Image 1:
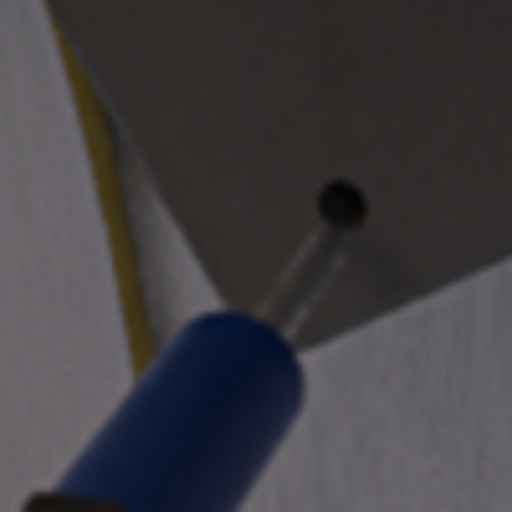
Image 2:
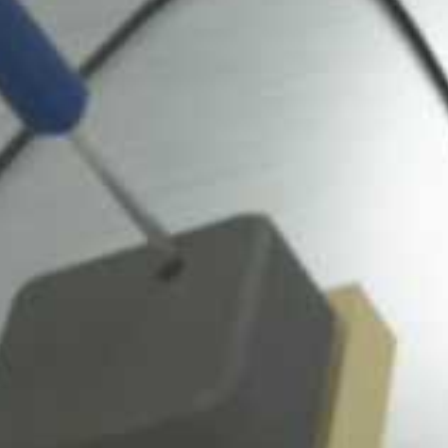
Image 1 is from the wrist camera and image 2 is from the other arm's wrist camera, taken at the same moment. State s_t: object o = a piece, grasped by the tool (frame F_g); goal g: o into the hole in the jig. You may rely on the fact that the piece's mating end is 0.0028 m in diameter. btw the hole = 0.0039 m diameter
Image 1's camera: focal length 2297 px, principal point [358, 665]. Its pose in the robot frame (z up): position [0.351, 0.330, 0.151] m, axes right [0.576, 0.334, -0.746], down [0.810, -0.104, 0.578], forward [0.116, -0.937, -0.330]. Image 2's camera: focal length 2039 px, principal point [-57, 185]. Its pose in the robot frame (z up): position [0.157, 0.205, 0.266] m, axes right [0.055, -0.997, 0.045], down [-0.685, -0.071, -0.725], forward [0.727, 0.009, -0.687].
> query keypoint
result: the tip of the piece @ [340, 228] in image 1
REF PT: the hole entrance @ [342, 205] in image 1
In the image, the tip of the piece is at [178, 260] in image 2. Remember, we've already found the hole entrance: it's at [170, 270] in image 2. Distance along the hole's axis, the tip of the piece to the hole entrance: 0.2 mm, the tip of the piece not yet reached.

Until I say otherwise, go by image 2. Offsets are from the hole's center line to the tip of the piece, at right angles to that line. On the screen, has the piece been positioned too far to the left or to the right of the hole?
It has been positioned too far to the right.

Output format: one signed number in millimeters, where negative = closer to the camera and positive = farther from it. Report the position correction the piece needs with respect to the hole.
-0.6

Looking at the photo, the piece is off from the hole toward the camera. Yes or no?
No

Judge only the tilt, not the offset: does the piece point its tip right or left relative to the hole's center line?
Right

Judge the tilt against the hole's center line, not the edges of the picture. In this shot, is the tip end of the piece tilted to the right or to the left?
It's tilted to the right.

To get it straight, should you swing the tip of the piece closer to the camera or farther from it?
farther
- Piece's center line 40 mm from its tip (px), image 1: [169, 470]
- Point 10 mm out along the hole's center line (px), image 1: [295, 254]
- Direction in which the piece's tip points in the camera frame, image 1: [0.24, -0.51, 0.83]
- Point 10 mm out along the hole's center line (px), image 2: [130, 217]
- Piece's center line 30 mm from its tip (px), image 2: [45, 93]
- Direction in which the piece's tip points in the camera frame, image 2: [0.59, 0.71, 0.38]
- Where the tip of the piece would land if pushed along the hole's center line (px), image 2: [178, 261]
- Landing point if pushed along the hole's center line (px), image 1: [341, 227]
